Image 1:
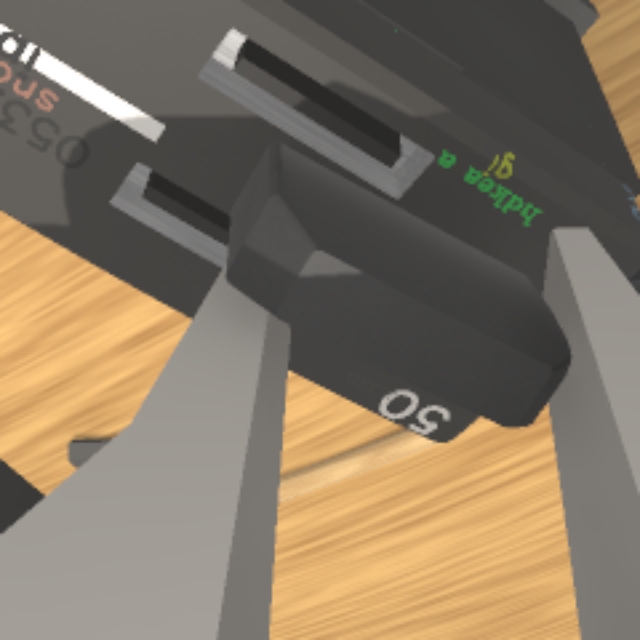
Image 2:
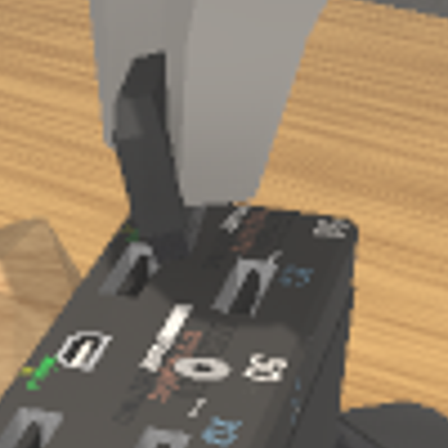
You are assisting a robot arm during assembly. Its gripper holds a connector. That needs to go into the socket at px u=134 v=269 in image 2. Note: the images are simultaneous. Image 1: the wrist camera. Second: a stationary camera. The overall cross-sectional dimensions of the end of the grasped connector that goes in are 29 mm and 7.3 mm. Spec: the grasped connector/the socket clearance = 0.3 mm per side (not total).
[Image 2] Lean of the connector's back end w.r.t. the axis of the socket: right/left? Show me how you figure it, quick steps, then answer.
Leading end at (182, 232)
30 mm back along its center line: (147, 93)
If it were straight, that would be at (195, 88)
The difference has a component of 47.6 px left
At about 5.09 px/mm, that's 47.6 / 5.09 = 9.4 mm
Its back end leans asin(9.4 / 30) = 18° that way, so its leading end points right
Final answer: left

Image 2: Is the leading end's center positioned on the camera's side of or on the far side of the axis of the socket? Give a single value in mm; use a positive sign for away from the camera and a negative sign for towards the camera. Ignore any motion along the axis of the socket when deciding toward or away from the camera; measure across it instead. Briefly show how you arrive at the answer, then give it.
Image 2: leading end at (182, 232), socket at (134, 269)
Image 1: leading end at (377, 229), socket at (318, 117)
Let g be the gap along the axis, d the offset away from image 2's camera, and s the offset to the right in image 2
s ≈ 9.0 mm
In image 2 it looks 8.2 mm out along the axis: 0.94 g + 0.35 d = 8.2
In image 1 it looks 8.6 mm across the axis (right is positive): 0.94 d - 0.33 s = 8.6
Solving: g = 4.1 mm, d = 12.3 mm
Final answer: 12.3

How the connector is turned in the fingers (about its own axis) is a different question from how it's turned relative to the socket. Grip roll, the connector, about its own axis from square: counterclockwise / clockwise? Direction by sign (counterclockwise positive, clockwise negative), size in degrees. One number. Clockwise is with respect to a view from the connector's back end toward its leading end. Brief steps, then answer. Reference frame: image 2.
Across its leading end, its midline runs from (164, 235) to (199, 229)
Square in the fingers, that would run from (165, 238) to (198, 226)
So it's rolled about 31° clockwise
Final answer: -31

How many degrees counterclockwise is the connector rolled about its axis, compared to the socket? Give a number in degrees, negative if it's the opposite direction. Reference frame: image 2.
4
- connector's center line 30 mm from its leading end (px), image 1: (413, 328)
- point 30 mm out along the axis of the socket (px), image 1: (303, 273)
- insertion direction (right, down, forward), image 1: [0.00, -0.46, 0.89]
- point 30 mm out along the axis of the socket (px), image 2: (146, 124)
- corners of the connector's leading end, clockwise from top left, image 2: (173, 208), (208, 202), (191, 257), (155, 264)
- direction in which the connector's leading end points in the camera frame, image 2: [0.28, 0.85, 0.45]
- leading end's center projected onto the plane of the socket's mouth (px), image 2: (180, 252)
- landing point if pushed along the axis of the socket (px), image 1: (377, 209)
